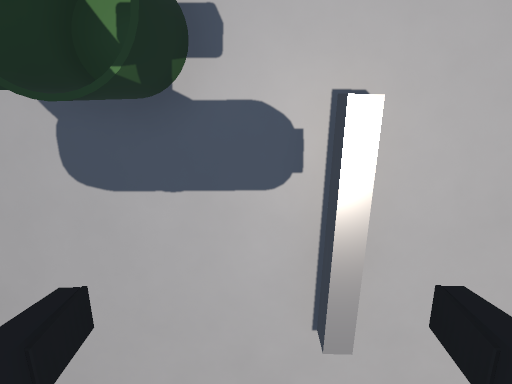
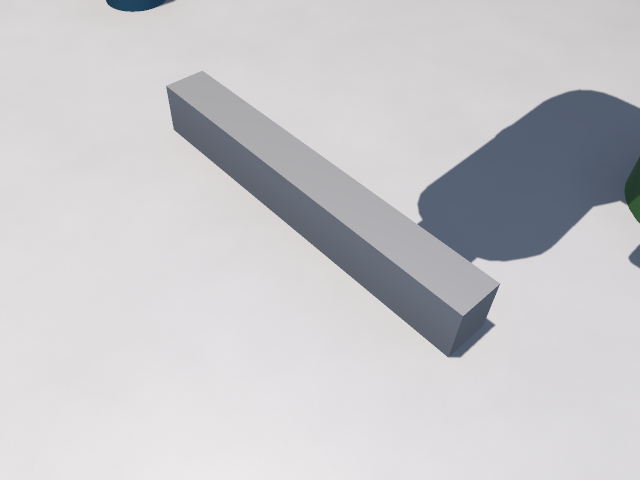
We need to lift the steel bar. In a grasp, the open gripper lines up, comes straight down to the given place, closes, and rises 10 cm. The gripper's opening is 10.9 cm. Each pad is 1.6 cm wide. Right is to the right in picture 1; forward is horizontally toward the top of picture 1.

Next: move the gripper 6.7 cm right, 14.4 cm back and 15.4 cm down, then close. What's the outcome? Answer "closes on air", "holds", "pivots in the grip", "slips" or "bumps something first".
pivots in the grip

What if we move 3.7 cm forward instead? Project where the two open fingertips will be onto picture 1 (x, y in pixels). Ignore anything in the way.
(74, 195) and (449, 193)
